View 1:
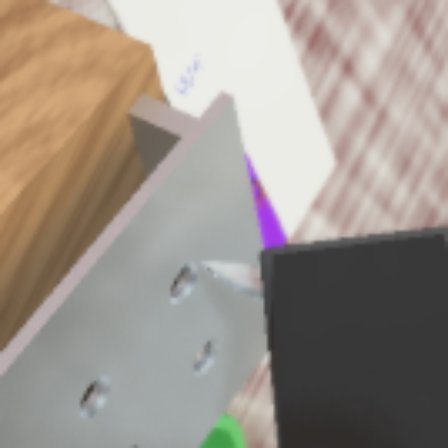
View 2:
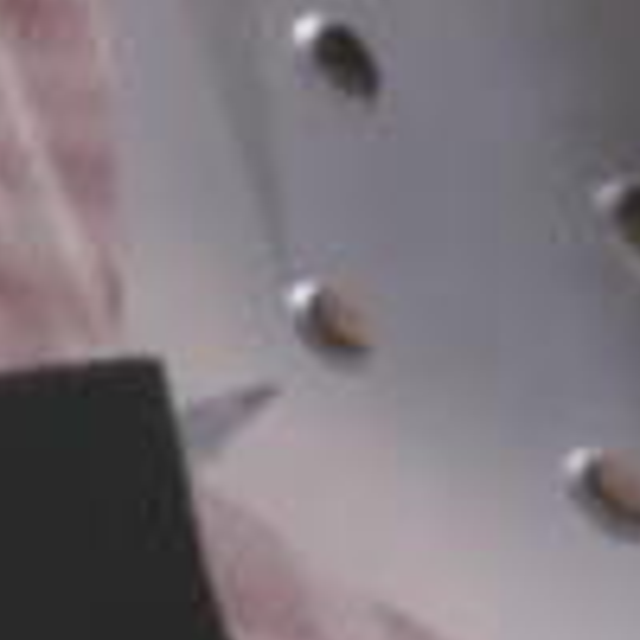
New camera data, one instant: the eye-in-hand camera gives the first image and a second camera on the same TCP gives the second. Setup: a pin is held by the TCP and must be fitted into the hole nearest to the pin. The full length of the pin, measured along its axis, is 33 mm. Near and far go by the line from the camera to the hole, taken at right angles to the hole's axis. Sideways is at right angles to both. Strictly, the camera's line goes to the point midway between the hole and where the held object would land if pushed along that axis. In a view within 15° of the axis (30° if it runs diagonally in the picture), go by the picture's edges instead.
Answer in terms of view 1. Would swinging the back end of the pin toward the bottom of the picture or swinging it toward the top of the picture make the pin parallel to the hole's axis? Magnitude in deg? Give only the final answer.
down, 6°

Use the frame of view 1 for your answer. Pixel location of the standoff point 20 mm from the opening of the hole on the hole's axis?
(338, 361)

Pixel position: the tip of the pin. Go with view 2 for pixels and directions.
(276, 386)

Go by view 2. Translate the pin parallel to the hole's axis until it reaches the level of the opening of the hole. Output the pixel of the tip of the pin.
(303, 364)

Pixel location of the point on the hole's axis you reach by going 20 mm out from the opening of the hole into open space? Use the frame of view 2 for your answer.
(37, 567)

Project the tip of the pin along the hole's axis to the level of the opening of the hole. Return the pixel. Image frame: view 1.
(187, 255)

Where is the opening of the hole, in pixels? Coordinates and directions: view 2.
(329, 328)

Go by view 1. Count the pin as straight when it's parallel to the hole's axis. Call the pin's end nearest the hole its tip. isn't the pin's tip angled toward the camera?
yes

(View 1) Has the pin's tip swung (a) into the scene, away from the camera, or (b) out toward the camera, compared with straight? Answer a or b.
b

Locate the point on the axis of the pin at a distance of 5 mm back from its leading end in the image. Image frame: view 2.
(198, 433)

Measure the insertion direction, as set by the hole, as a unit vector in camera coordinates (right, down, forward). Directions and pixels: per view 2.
[0.72, -0.55, 0.41]

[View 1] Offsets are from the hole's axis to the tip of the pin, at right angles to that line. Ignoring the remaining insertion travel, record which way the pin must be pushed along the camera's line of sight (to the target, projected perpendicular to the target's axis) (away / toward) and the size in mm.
Away, 2.5 mm

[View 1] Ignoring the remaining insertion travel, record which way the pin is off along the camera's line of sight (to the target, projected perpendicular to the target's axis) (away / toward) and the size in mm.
Toward, 2.5 mm

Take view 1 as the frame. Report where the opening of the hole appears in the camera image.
(184, 283)

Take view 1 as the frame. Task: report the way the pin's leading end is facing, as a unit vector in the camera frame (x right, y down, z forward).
[-0.91, -0.33, 0.27]

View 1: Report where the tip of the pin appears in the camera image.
(201, 262)

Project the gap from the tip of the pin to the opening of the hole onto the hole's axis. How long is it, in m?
0.0020 m

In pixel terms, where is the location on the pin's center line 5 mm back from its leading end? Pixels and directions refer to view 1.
(243, 278)
